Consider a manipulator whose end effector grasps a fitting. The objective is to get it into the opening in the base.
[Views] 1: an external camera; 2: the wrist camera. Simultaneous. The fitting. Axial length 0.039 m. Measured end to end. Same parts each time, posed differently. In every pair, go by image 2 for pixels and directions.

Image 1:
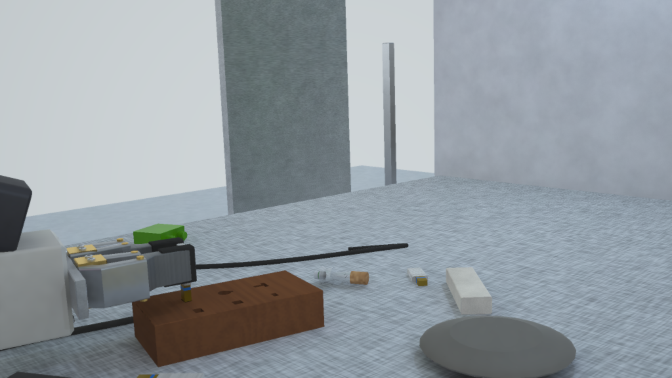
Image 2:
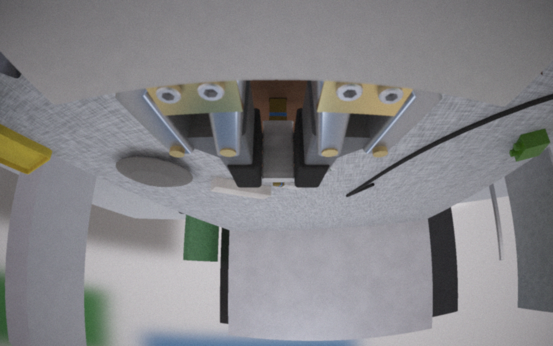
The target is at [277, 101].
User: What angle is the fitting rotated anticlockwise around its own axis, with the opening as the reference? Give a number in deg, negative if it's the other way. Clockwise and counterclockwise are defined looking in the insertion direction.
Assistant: 0

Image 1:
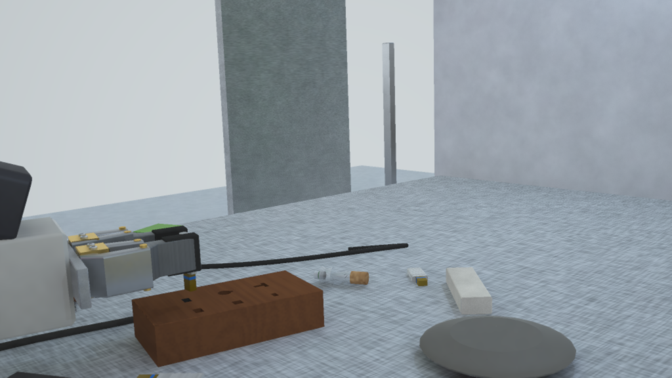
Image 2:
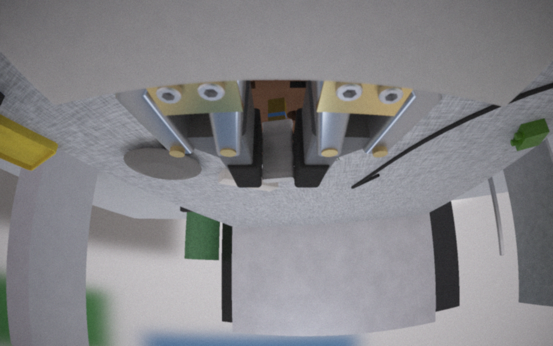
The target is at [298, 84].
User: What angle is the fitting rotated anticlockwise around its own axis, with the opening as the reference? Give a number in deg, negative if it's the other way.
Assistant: 12

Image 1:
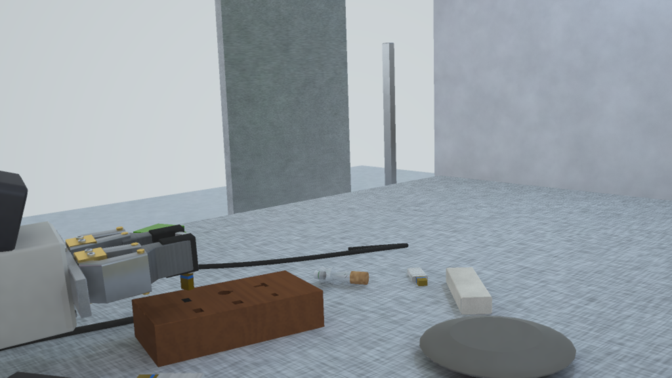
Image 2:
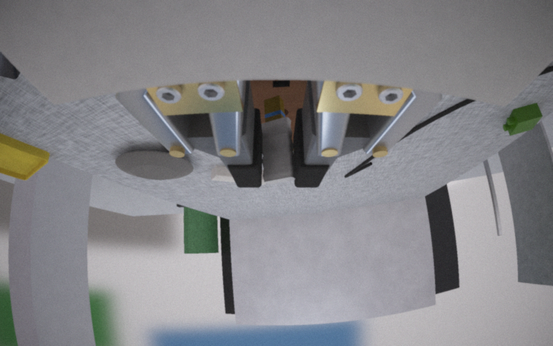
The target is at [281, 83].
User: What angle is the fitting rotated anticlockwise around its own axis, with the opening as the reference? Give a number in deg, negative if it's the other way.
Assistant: 25
